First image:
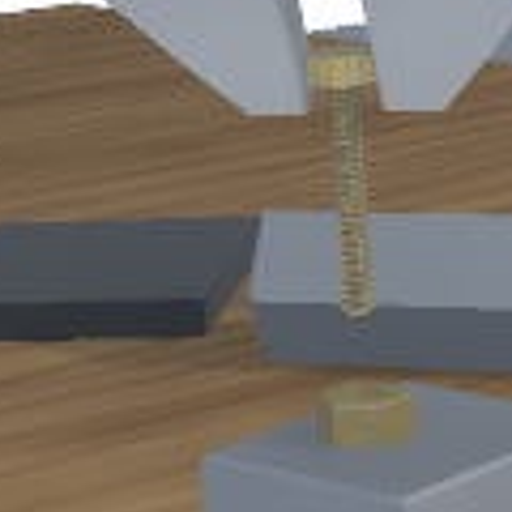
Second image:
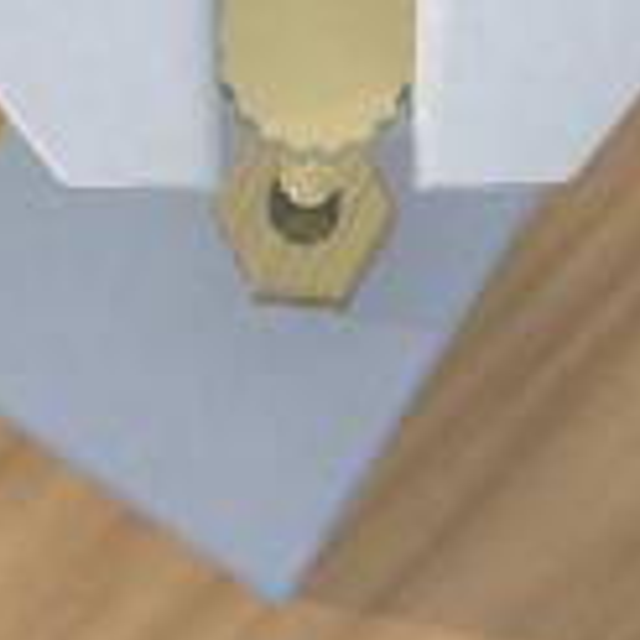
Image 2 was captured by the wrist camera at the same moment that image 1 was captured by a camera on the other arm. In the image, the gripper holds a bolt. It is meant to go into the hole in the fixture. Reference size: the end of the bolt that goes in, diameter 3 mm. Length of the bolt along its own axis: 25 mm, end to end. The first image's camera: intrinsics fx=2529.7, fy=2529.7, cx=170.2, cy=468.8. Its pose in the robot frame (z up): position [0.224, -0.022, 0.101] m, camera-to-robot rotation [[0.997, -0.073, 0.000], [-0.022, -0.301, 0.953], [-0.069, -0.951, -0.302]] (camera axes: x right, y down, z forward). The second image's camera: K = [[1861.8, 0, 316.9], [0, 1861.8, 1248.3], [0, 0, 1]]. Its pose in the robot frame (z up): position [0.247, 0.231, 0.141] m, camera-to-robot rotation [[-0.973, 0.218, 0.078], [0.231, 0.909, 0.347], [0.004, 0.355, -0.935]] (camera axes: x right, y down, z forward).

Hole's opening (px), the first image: (365, 392)
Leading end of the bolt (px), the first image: (358, 310)
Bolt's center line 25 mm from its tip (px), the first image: (343, 51)
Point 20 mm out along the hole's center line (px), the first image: (355, 190)
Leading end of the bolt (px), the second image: (308, 172)
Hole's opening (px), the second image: (304, 204)
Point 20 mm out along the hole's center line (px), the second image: (303, 123)
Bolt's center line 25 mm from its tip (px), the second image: (316, 36)
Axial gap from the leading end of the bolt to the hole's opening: 8.3 mm
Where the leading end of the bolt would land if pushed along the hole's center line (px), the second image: (308, 201)
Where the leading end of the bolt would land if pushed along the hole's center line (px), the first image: (362, 392)
